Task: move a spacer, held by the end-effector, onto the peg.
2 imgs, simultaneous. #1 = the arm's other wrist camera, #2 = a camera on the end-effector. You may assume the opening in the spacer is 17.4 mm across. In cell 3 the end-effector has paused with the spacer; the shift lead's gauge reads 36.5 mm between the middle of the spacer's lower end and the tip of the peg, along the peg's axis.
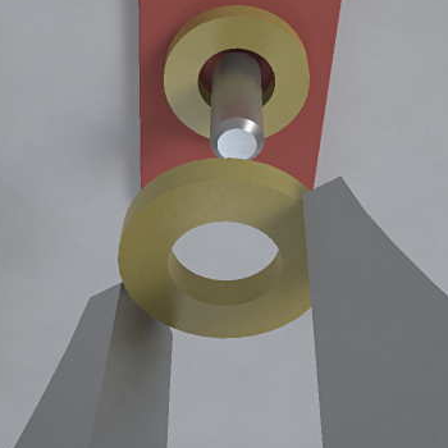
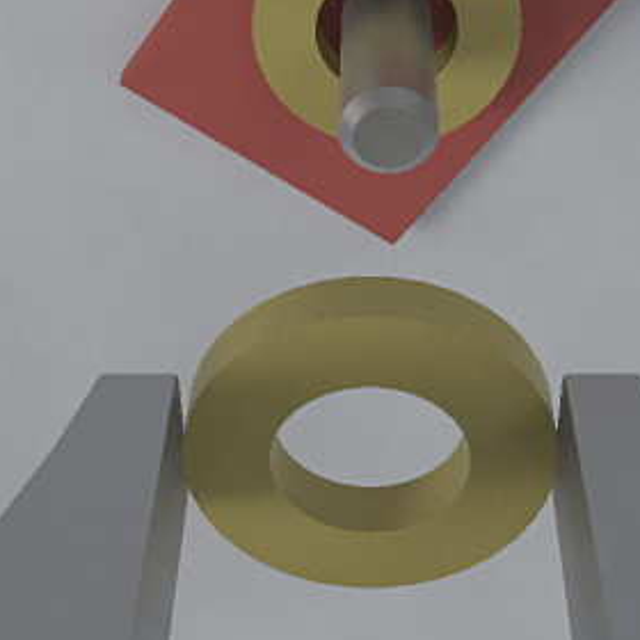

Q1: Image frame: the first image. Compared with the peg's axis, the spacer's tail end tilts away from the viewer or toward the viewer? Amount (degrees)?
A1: 0 deg
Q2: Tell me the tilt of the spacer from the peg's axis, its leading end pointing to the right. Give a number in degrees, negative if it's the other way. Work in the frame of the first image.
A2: 0
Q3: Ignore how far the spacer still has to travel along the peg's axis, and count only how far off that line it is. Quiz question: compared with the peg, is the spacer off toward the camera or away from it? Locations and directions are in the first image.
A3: Toward it
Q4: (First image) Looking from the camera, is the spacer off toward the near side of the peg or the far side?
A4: Near side
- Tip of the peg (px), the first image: [236, 145]
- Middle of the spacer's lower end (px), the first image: [225, 240]
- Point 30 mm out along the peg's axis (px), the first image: [237, 246]
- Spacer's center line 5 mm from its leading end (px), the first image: [224, 262]
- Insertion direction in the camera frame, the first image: [0.02, -0.59, 0.81]
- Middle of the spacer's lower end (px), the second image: [369, 418]
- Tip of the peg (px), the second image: [388, 138]
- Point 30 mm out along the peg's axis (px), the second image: [392, 312]
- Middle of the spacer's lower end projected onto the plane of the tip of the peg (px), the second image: [369, 192]
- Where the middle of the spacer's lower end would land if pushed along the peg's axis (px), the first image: [226, 115]
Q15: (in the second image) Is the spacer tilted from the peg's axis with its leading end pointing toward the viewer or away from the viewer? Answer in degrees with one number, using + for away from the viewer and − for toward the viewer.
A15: 0
